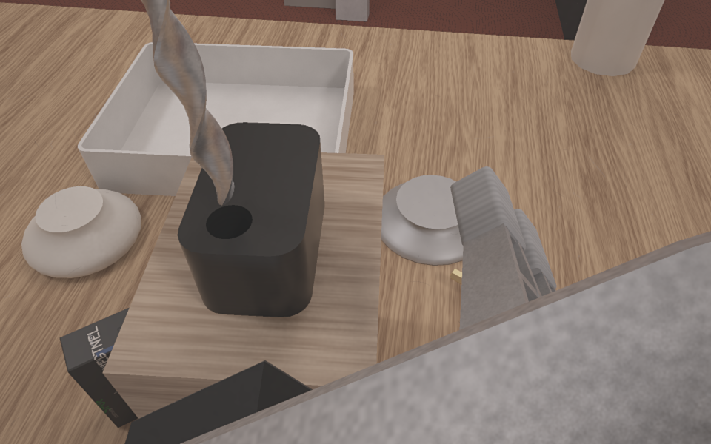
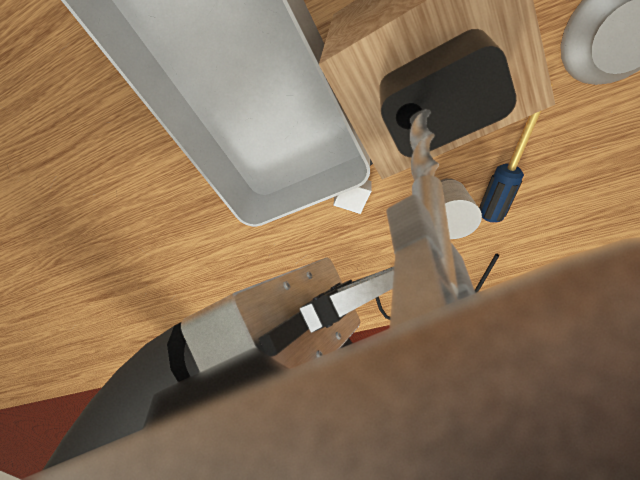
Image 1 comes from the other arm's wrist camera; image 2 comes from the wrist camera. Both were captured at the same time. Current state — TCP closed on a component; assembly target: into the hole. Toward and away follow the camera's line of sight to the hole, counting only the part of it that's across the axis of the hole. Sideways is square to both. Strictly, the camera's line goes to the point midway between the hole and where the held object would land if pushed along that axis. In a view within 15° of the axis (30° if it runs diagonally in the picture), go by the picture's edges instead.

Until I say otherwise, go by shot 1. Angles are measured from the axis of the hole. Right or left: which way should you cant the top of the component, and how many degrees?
Right, 4 degrees

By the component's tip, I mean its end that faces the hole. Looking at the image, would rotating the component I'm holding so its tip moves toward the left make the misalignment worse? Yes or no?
No

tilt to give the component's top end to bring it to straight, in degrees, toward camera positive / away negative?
-2°

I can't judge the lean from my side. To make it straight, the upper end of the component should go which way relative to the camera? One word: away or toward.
away

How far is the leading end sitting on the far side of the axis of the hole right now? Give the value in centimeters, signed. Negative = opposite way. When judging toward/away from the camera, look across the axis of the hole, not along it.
0.5

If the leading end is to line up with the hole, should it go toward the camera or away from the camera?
toward
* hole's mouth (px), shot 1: (229, 221)
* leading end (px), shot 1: (225, 191)
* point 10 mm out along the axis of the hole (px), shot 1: (222, 196)
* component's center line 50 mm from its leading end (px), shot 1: (164, 26)
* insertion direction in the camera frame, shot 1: [0.01, 0.67, 0.74]
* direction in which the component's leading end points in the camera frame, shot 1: [0.06, 0.63, 0.77]
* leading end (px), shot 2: (420, 116)
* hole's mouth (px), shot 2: (409, 116)
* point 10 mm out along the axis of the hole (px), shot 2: (411, 125)
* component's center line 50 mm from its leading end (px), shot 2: (425, 169)
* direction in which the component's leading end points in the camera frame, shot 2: [0.15, -0.64, 0.76]
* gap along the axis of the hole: 0.7 cm
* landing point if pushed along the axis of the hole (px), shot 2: (418, 110)
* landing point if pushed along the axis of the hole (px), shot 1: (230, 208)

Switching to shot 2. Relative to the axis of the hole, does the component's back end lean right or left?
left

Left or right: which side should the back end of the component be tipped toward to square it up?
Right
